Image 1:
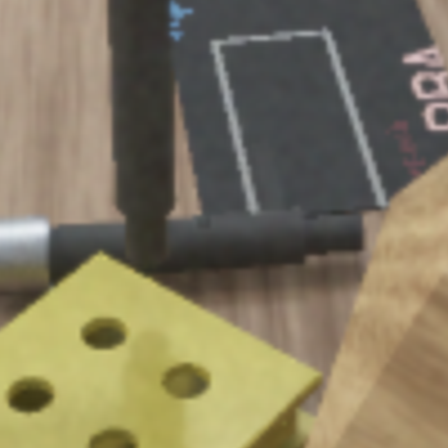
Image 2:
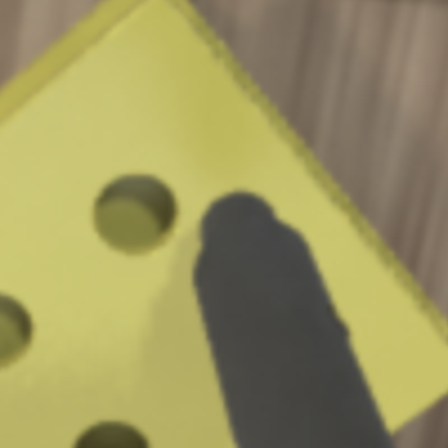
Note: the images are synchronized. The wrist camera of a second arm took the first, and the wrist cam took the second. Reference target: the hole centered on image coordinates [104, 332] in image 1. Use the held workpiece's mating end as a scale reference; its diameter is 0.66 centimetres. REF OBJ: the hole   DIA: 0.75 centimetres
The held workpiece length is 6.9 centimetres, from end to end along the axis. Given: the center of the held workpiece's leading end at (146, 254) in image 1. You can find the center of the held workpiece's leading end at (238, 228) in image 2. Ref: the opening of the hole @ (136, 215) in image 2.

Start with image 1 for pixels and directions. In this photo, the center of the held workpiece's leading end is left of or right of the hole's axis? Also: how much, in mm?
7.5 mm right
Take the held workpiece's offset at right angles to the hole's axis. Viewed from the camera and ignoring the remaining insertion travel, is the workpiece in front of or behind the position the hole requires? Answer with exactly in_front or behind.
behind
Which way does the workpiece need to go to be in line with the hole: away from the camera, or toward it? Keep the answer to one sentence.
It needs to go toward the camera.
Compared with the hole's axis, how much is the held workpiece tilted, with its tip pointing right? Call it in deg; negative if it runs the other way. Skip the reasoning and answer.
-1.4
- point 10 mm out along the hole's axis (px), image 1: (100, 284)
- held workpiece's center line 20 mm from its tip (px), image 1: (143, 152)
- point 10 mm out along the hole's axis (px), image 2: (141, 255)
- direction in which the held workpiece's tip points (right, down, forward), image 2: [-0.04, -0.49, 0.87]
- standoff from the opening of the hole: 12.1 mm
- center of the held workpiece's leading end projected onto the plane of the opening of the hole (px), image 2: (225, 181)
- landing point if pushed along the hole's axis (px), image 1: (150, 312)
